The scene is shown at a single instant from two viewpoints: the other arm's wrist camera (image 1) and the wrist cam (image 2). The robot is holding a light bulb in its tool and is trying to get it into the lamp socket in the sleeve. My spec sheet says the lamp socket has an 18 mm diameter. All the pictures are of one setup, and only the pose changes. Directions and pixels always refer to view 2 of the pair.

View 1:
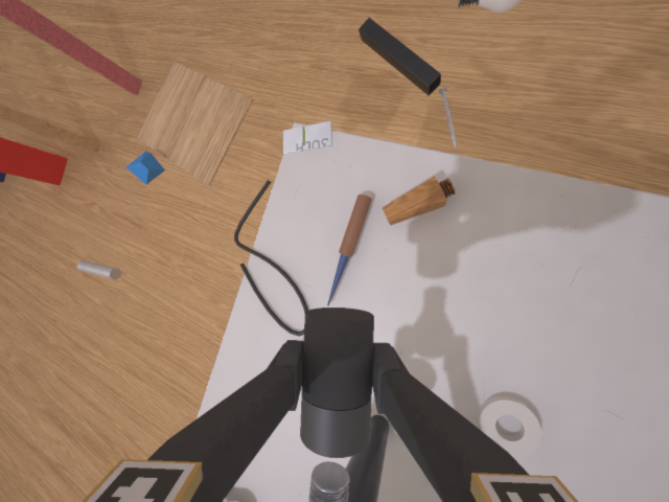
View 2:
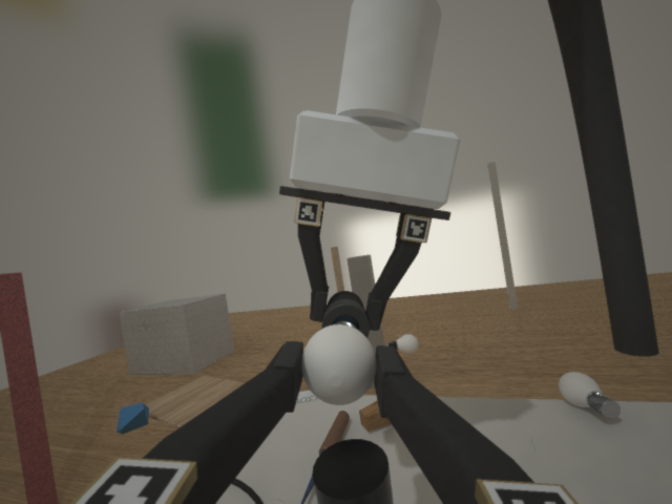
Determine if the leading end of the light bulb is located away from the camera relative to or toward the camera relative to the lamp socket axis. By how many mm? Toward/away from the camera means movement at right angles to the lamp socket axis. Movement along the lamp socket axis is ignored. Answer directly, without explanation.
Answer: Toward, 1.3 mm

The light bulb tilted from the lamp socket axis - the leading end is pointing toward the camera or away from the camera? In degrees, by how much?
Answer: 0°
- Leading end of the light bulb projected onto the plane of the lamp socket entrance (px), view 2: (343, 326)
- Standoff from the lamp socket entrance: 16.7 mm

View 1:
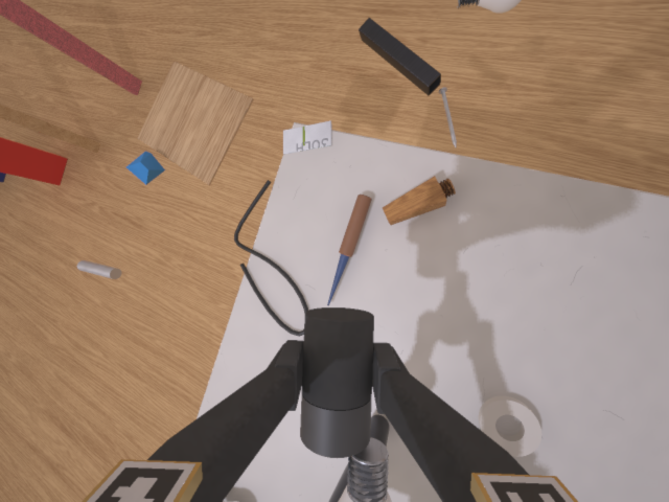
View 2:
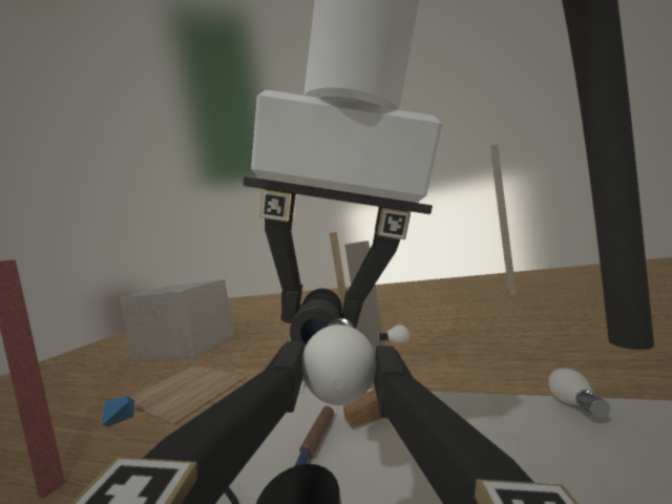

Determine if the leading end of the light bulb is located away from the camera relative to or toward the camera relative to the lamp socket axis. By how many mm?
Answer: Toward, 4.1 mm

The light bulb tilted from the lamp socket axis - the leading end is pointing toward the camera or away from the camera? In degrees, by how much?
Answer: 0°
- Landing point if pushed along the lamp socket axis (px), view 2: (340, 330)
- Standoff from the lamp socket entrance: 3.0 mm

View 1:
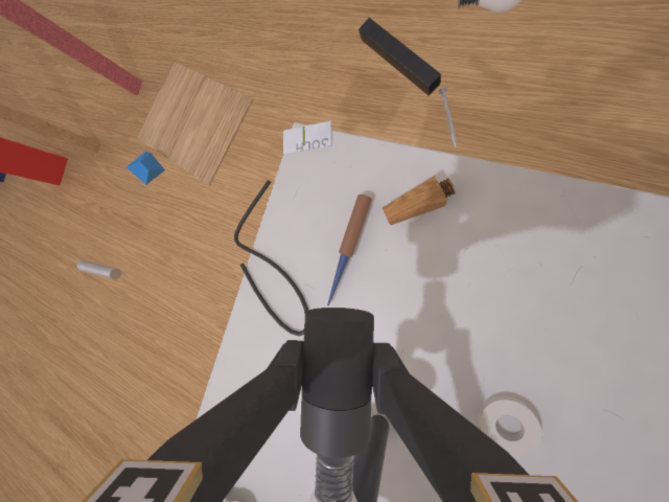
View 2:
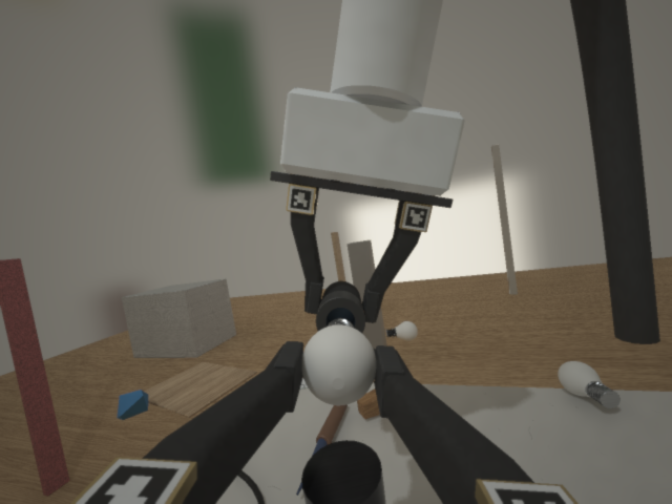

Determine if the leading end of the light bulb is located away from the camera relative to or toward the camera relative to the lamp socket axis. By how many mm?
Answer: Away, 2.6 mm

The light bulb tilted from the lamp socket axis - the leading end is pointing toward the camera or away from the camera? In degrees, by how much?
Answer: 0°
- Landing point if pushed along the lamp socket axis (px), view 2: (340, 326)
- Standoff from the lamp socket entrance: 10.0 mm

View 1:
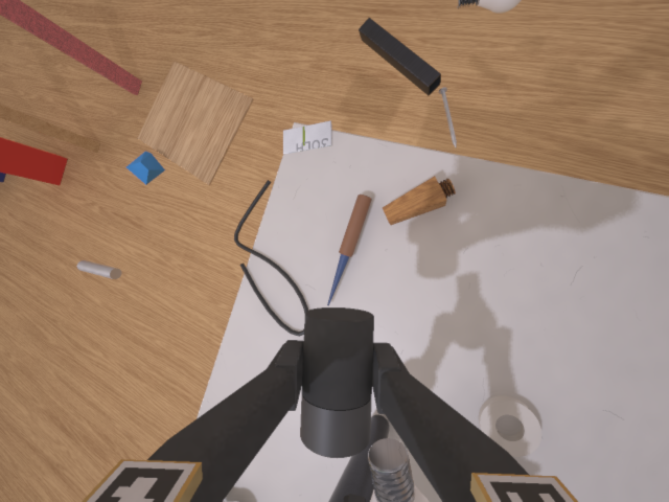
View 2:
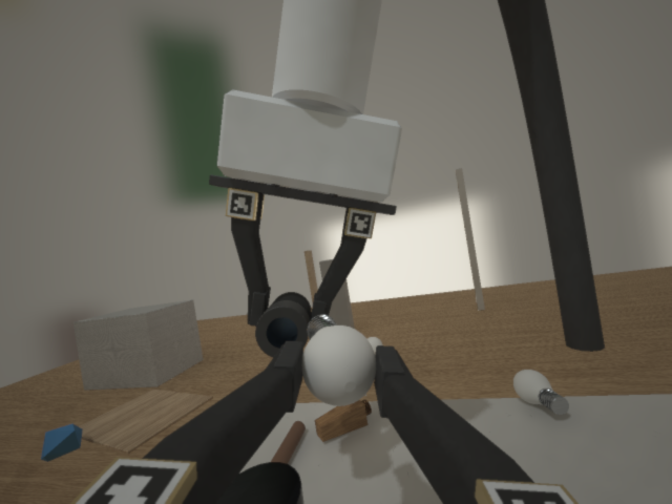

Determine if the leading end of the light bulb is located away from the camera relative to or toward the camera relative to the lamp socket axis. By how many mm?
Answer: Toward, 8.0 mm

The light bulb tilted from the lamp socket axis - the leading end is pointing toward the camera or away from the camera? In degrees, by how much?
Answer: Toward, 6°
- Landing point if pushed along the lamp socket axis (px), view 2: (321, 326)
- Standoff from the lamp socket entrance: 2.6 mm

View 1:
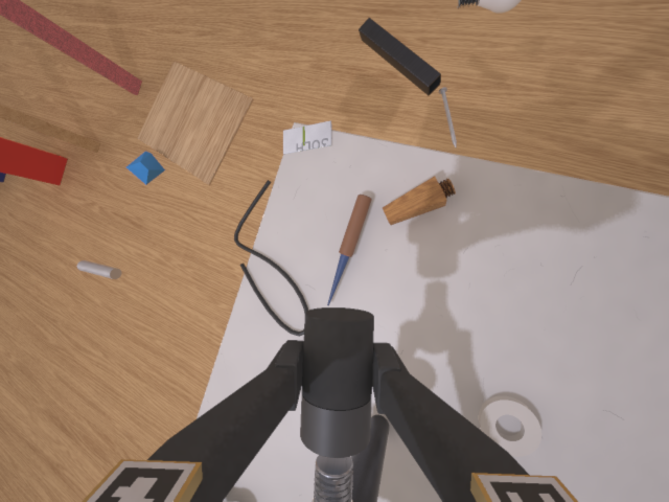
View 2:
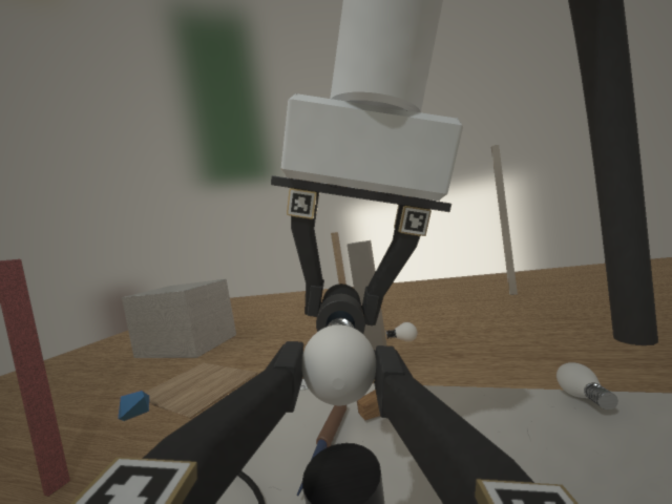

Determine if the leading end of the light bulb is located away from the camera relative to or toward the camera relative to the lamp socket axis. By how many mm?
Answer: 0.0 mm

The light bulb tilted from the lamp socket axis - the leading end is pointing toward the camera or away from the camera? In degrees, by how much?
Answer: 0°
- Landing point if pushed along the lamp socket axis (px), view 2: (340, 324)
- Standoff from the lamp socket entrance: 11.7 mm
